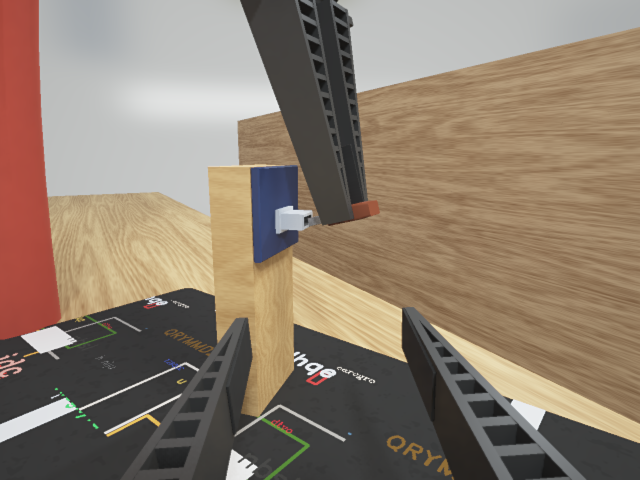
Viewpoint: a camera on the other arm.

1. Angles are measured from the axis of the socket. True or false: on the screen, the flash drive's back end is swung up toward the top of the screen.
True

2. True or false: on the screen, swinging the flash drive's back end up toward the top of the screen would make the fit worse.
True

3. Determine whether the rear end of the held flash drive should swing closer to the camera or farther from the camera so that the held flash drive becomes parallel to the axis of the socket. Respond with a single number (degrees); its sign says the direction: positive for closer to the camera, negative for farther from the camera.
-15

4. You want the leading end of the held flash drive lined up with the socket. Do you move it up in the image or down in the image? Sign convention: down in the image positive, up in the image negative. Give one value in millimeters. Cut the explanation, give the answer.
0

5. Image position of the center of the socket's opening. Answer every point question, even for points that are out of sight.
(307, 220)

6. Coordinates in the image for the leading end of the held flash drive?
(313, 221)

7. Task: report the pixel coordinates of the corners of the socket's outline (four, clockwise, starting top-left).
(303, 217), (311, 214), (311, 223), (304, 226)

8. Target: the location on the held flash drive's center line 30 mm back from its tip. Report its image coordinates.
(361, 210)

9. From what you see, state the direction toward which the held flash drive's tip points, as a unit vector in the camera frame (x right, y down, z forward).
[-0.83, 0.15, 0.54]

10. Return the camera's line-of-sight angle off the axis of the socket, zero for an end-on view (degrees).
71°

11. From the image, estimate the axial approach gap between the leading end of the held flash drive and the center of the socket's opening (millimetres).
4 mm

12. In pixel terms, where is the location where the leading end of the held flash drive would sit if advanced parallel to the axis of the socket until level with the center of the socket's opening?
(307, 220)

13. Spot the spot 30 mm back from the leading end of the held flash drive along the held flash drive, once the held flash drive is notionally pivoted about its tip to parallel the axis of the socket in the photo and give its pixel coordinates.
(366, 223)
